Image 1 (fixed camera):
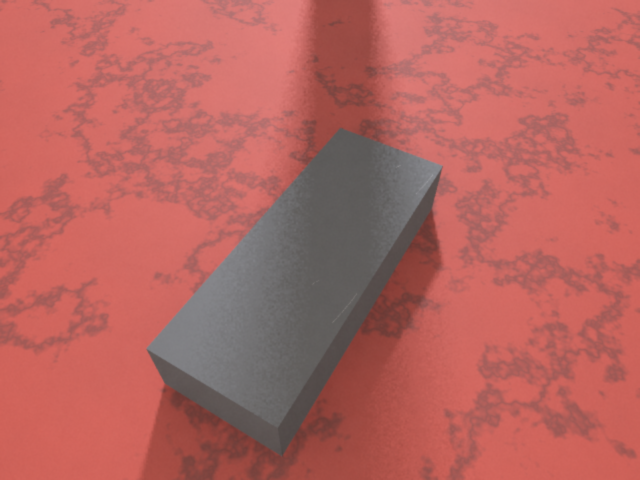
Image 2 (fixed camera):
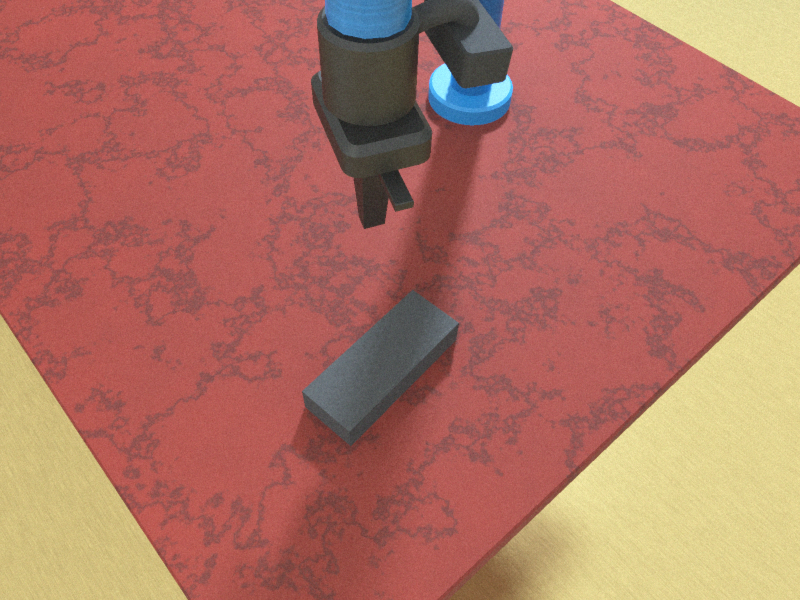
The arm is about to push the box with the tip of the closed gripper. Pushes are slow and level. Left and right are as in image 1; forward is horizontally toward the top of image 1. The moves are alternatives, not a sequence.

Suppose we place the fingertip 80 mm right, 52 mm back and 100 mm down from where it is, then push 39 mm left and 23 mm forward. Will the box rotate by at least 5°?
Yes

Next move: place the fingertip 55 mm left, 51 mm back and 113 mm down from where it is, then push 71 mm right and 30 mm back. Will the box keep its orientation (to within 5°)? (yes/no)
no

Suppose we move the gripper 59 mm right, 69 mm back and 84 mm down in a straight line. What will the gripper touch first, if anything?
Nothing
